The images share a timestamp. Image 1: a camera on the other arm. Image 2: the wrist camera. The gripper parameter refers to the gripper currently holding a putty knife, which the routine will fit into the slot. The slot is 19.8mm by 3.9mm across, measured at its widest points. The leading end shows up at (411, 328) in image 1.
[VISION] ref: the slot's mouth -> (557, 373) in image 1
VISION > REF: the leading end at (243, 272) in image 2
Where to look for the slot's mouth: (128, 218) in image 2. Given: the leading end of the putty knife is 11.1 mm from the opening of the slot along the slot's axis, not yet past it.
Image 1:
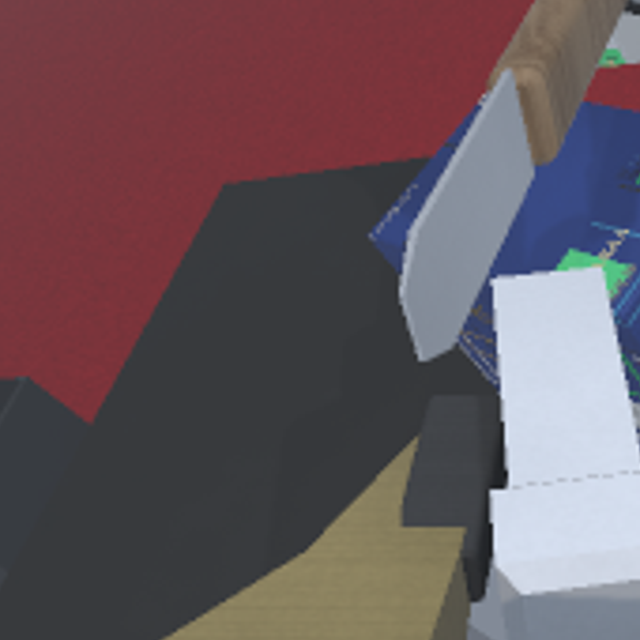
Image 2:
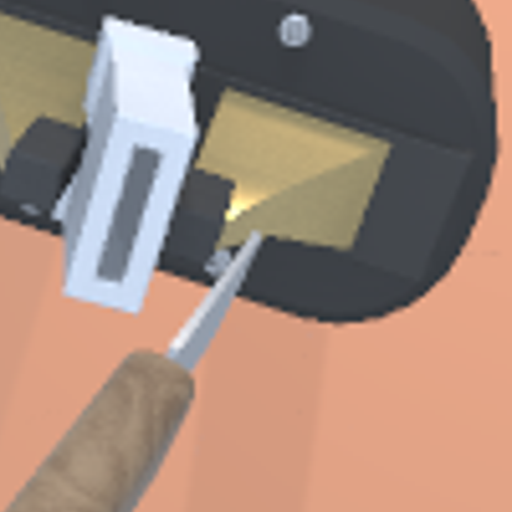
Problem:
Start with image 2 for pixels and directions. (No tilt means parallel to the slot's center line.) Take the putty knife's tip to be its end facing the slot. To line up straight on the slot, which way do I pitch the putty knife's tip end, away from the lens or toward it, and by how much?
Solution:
Toward the lens, 7°

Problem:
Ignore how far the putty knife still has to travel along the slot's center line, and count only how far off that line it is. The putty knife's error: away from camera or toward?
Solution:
Away from the camera.

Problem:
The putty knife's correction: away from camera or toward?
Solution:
Toward the camera.

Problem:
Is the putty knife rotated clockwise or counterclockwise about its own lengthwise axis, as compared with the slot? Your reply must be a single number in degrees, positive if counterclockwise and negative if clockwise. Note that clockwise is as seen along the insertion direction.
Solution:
-6

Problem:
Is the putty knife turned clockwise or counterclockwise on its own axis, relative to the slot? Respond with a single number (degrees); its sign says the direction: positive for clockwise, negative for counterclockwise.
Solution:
6

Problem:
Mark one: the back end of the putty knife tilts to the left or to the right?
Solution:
left

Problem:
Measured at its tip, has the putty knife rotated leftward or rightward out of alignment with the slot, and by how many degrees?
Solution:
Rightward, 16°

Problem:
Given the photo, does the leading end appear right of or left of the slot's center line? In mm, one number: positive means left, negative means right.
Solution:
-14.8

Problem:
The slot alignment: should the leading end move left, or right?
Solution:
left
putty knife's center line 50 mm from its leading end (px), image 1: (514, 134)
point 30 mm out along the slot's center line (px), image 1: (538, 235)
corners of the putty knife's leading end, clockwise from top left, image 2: (256, 240), (260, 242), (230, 303), (227, 301)
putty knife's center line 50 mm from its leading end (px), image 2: (152, 400)
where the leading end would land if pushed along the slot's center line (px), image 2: (237, 243)
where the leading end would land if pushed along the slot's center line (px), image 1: (411, 385)

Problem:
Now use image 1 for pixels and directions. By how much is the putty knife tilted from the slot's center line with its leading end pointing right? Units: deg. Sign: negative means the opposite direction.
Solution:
-17

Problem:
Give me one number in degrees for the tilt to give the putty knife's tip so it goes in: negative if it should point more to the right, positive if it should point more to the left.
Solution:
-17°

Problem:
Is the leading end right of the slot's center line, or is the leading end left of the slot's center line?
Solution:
left
